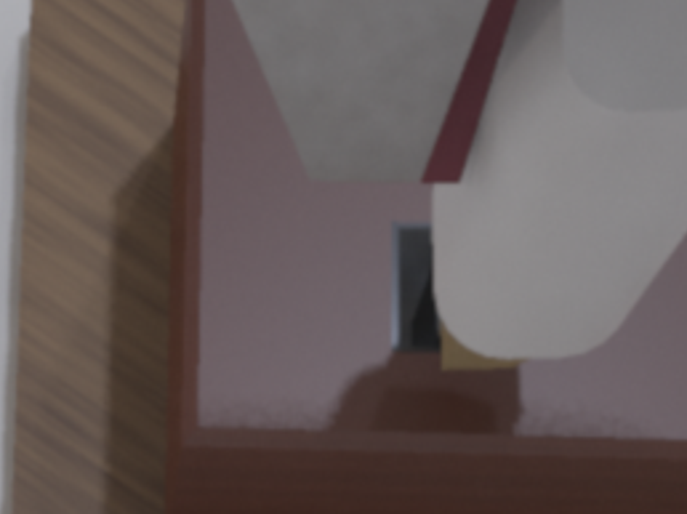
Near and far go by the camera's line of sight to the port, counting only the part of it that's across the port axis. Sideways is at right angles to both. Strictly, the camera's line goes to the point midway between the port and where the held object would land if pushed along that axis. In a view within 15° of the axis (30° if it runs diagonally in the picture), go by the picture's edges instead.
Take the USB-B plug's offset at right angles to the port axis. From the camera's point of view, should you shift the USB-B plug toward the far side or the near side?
The far side
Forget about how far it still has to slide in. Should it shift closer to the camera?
No
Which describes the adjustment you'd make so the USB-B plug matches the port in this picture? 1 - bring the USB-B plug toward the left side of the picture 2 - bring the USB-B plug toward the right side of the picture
1
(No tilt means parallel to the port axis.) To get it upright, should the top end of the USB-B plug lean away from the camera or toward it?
away
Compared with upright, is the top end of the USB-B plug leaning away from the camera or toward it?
toward
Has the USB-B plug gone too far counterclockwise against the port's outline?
Yes
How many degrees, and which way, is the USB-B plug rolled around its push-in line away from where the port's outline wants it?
2° counterclockwise.
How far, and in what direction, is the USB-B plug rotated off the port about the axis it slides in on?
2 degrees counterclockwise
